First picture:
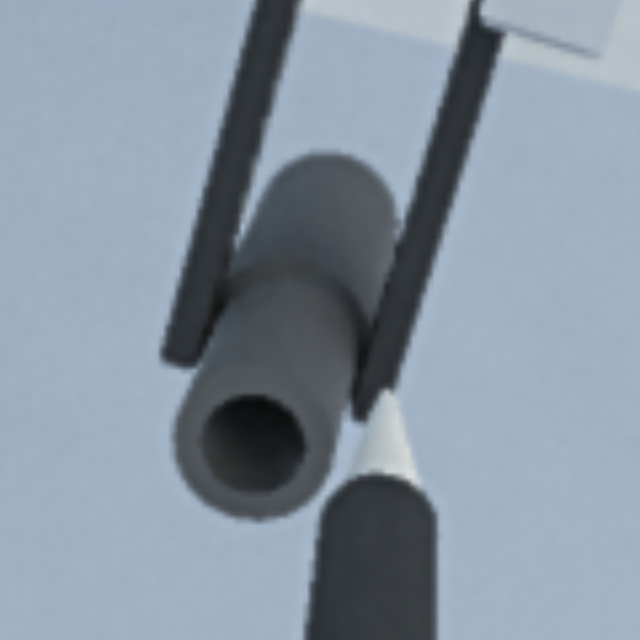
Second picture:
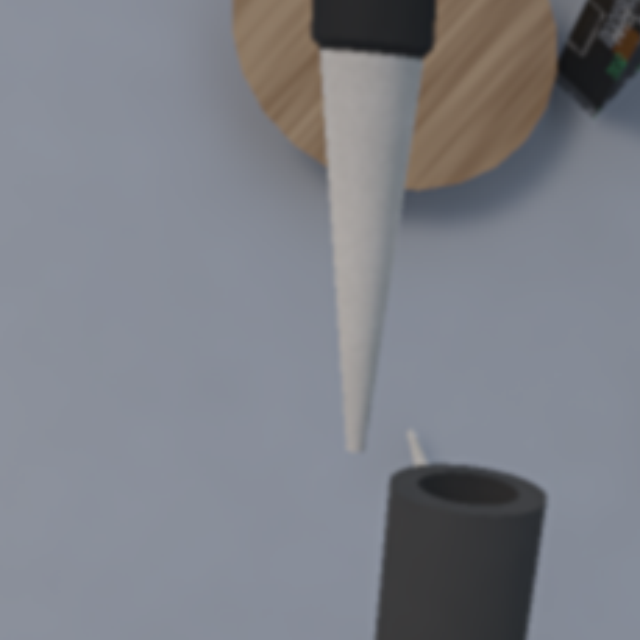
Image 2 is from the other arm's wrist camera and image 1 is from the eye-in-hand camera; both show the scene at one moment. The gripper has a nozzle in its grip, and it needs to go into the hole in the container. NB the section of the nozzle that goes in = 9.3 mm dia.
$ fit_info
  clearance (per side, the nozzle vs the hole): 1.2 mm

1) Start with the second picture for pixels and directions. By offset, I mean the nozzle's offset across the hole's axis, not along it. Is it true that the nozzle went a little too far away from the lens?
No

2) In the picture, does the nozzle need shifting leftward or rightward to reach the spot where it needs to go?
It needs shifting rightward.

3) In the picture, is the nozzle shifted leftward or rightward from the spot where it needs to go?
It's shifted leftward.

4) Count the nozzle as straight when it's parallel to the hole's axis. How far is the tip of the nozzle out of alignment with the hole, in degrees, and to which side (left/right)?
2 degrees, right
